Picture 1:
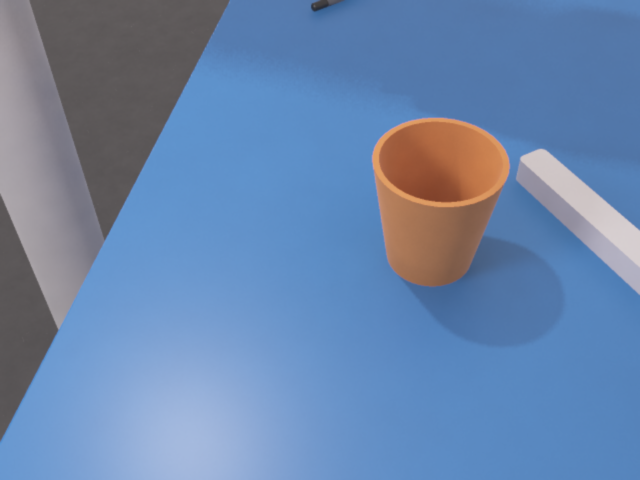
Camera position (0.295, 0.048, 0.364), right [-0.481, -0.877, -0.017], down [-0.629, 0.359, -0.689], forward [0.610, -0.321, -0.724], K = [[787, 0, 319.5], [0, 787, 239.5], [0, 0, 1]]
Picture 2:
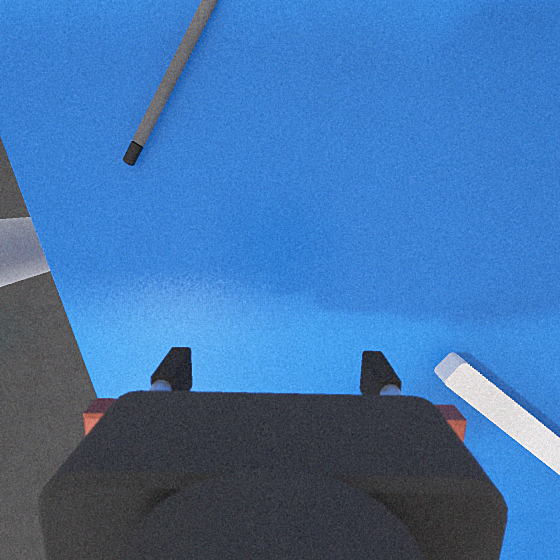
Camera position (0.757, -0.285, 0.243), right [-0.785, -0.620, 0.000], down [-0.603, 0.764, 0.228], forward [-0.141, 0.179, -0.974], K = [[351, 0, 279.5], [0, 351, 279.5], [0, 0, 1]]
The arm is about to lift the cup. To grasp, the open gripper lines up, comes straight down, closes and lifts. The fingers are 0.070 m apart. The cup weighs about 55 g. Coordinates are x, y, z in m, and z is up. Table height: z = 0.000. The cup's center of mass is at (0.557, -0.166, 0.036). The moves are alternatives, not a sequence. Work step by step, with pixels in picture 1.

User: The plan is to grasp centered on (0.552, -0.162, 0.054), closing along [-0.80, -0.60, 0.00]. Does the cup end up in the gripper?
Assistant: Open fingertips: (377, 181) and (494, 214)
Their height above the table: 0.054 m
Way in: a finger hits the cup at (383, 142).
Answer: No.

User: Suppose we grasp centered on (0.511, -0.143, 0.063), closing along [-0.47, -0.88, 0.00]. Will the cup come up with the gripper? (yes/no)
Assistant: Open fingertips: (384, 247) and (518, 244)
Their height above the table: 0.063 m
Way in: clear.
Between the pads: nothing. They close 0.006 m to the side of it.
Answer: no
